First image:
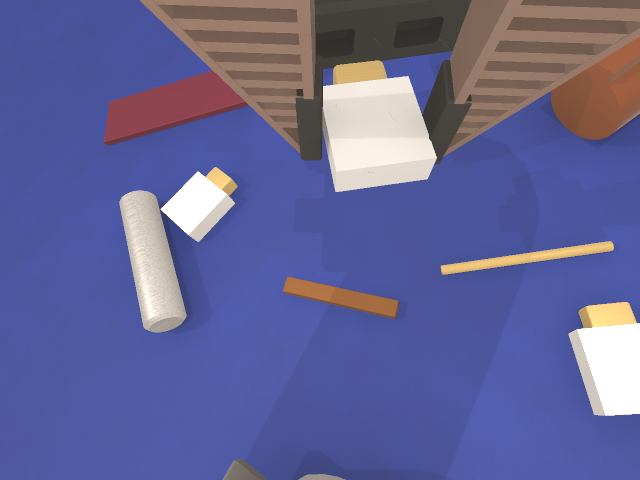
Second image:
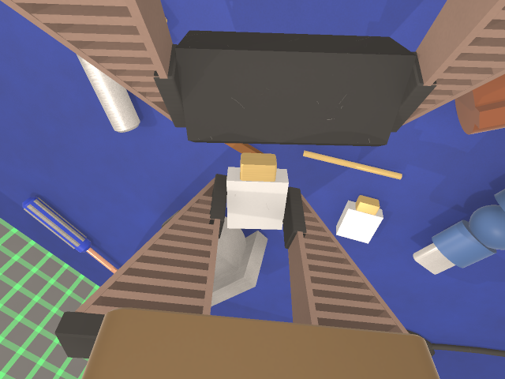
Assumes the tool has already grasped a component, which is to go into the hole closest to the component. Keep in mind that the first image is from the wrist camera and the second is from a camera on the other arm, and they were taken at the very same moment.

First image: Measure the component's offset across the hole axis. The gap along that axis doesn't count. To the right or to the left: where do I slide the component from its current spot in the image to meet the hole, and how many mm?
To the left, 5.0 mm

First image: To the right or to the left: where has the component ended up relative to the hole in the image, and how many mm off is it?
To the right, 5.0 mm

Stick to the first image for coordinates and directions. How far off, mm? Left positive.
-5.0 mm

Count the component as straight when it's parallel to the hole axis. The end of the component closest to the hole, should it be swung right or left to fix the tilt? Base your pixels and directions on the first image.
It should be swung left.

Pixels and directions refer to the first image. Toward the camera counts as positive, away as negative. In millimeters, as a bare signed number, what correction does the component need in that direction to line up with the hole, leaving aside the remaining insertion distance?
1.8

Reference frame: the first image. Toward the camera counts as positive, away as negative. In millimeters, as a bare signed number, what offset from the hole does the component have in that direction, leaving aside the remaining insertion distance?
-1.8

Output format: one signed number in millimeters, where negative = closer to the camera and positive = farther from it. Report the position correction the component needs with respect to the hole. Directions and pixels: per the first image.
-1.8
